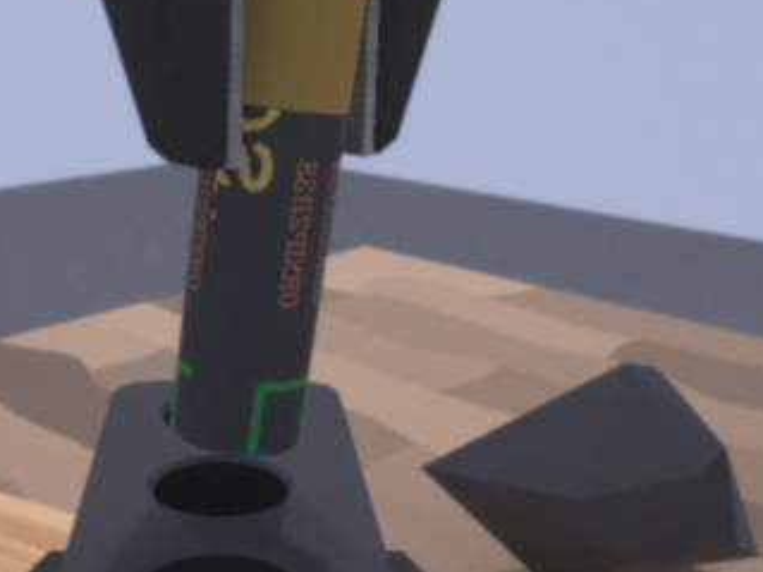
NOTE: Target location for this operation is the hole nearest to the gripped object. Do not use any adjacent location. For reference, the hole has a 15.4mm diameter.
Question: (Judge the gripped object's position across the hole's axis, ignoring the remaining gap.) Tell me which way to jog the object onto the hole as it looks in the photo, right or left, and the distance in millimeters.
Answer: Left, 2 millimeters

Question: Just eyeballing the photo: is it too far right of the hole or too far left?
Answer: It's too far right.

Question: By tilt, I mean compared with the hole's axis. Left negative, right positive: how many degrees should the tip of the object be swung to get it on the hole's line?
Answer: 7°

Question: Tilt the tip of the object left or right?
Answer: Right

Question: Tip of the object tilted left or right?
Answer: Left

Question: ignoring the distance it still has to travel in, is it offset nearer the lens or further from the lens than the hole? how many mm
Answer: nearer the lens, 3 mm

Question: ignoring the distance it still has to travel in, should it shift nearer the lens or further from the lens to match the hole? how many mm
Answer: further from the lens, 3 mm
